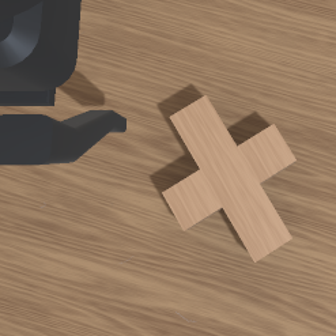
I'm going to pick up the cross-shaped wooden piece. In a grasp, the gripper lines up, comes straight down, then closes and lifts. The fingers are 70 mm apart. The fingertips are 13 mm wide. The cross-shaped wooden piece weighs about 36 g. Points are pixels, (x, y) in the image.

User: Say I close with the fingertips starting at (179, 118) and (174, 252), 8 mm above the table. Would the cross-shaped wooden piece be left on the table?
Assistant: Yes.
